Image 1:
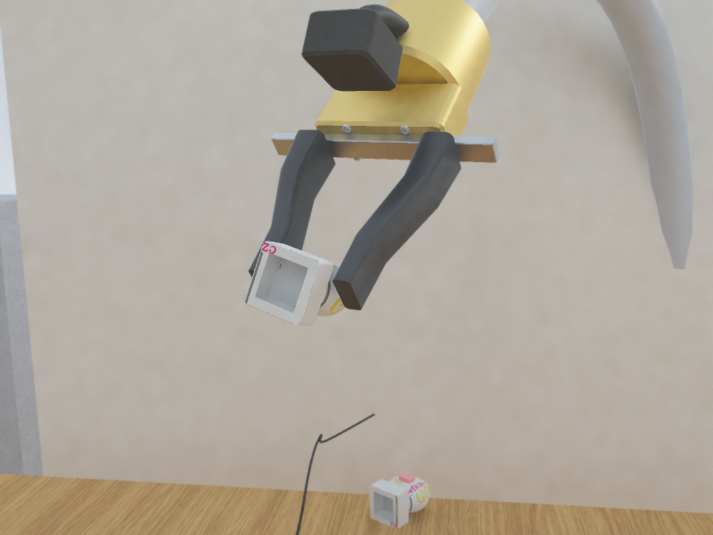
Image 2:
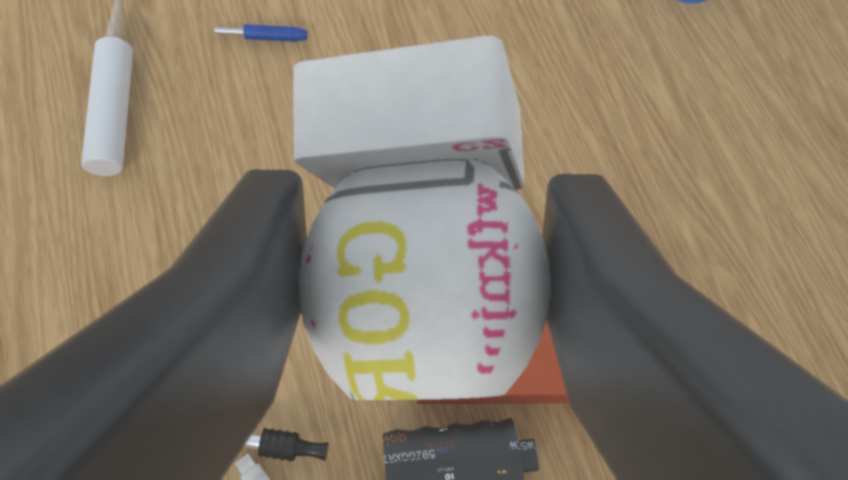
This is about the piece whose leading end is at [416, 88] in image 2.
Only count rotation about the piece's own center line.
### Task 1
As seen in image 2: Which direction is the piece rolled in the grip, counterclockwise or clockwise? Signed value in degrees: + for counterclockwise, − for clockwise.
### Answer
13
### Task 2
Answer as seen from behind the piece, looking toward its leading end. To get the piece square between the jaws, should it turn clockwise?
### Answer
Yes
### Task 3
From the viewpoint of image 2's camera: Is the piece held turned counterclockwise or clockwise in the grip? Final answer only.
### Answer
Counterclockwise
